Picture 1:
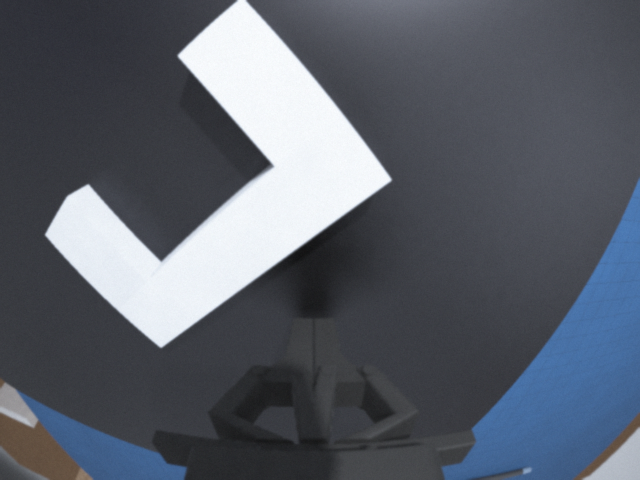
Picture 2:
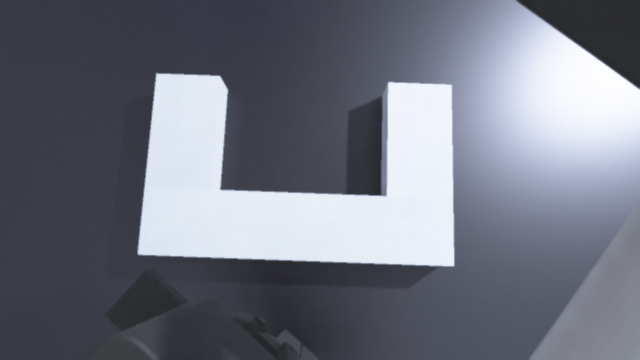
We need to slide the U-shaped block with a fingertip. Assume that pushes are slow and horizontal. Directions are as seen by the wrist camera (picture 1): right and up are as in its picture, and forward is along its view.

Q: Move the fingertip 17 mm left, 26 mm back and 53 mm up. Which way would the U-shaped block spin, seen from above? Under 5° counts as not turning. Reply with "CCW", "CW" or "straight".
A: CCW
